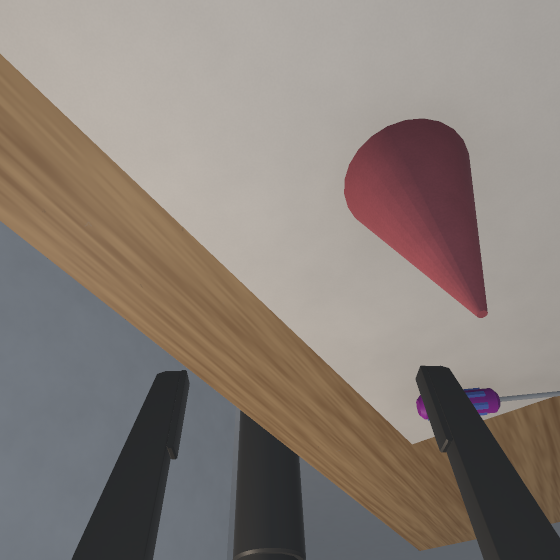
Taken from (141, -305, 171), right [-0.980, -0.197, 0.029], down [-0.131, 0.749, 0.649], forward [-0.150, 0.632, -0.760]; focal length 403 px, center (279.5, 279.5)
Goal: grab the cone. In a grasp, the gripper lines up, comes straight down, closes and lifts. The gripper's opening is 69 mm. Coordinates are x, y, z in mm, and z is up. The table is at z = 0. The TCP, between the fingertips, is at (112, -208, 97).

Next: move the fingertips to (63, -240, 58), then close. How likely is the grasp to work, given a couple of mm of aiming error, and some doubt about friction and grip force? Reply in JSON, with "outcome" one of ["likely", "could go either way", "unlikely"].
{"outcome": "could go either way"}

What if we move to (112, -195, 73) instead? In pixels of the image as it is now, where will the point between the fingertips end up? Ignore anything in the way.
(290, 341)

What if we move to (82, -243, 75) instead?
(421, 252)

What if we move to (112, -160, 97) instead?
(273, 451)

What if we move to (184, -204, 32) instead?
(114, 229)

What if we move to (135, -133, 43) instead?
(217, 370)

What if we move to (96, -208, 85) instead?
(346, 348)
